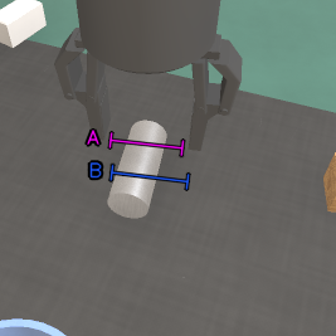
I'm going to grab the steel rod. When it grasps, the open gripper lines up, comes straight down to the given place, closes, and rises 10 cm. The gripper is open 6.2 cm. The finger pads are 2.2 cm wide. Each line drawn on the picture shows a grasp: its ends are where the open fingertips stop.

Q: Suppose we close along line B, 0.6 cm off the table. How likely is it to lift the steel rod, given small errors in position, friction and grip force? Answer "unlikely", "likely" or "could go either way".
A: likely
